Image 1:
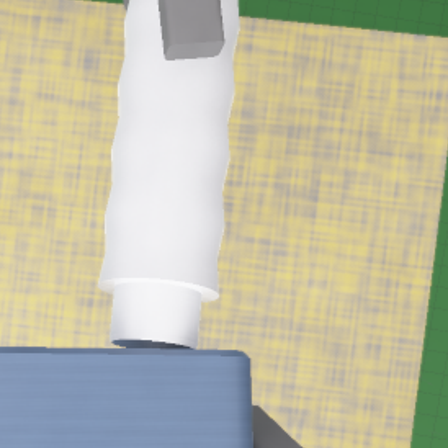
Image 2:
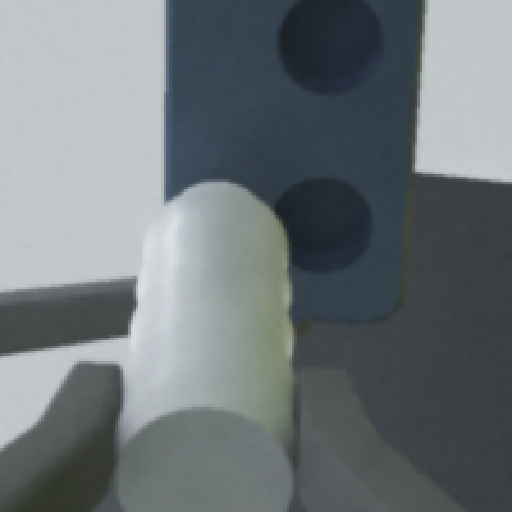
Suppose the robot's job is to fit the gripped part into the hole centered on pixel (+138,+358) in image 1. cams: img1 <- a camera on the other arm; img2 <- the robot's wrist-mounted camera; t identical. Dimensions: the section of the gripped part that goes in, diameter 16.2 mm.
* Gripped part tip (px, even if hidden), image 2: (217, 225)
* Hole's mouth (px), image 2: (321, 226)
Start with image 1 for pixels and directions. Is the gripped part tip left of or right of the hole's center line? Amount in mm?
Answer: 2.7 mm right
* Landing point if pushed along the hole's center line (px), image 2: (217, 223)
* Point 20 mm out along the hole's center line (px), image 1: (137, 261)
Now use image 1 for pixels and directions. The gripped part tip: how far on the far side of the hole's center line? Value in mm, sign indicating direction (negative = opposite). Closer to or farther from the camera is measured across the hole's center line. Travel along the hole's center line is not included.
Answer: -16.6
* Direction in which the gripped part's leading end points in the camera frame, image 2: [0.05, -0.42, 0.90]
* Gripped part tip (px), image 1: (152, 346)
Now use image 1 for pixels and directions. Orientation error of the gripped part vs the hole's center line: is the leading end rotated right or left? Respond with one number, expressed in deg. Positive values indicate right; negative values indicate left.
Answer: -6
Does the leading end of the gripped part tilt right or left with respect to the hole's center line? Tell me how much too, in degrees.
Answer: 6° left
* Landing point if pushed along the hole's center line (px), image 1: (152, 351)
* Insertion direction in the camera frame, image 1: [-0.02, 0.99, -0.16]
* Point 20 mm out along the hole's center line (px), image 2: (323, 269)
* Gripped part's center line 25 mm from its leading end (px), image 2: (213, 297)
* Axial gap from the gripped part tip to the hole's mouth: 1.0 mm
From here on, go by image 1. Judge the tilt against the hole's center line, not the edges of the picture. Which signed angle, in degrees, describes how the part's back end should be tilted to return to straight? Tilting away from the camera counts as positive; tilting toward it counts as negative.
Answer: -3°
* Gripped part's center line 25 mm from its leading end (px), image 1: (164, 216)
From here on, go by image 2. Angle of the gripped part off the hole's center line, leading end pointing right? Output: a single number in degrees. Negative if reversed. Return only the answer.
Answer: -2
